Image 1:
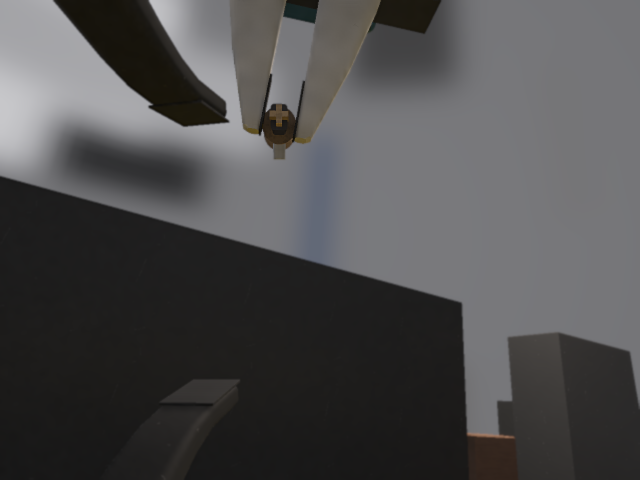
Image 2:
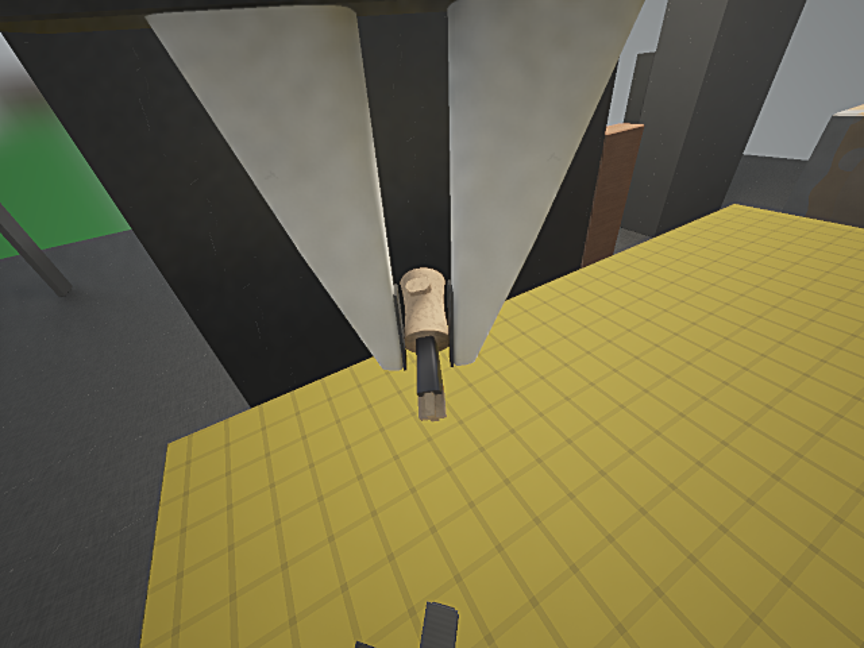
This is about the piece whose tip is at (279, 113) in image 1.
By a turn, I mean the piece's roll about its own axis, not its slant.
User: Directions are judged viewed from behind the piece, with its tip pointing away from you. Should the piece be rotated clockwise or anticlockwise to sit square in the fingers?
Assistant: Anticlockwise
